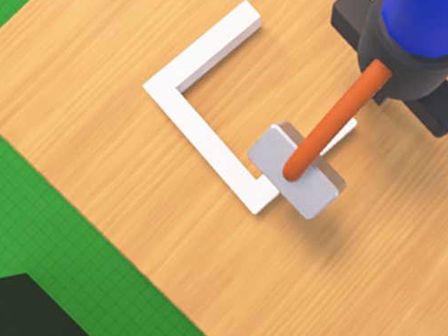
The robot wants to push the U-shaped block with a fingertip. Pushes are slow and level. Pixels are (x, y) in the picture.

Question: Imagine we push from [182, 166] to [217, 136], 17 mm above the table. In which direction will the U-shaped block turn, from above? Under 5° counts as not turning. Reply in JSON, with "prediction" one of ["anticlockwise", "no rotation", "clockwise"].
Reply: {"prediction": "no rotation"}
